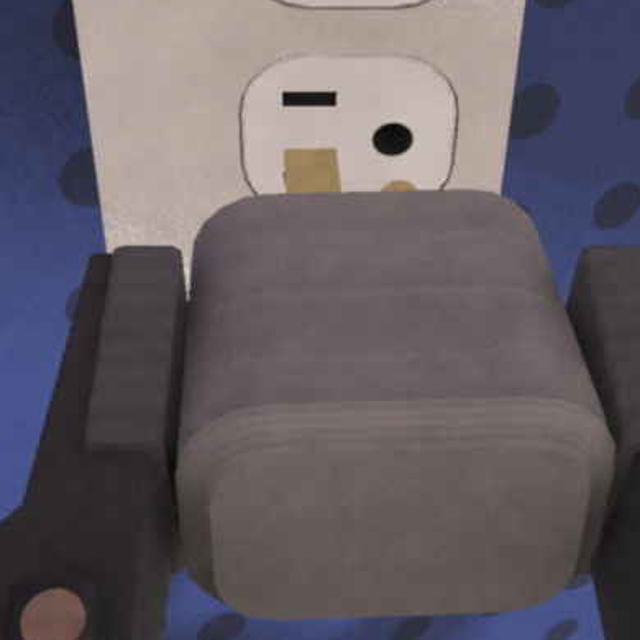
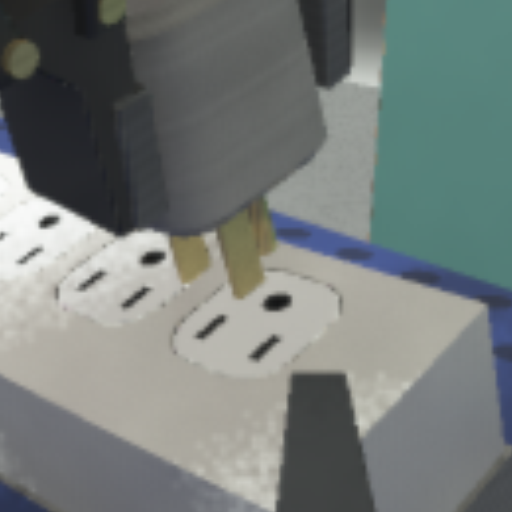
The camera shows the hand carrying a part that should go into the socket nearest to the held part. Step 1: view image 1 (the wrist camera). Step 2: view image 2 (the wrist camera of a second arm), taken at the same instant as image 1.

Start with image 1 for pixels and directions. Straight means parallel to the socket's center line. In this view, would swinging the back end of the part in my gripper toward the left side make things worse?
No
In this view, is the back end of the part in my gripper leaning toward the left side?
No
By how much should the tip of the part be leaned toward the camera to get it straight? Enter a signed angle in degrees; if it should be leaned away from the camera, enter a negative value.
4°
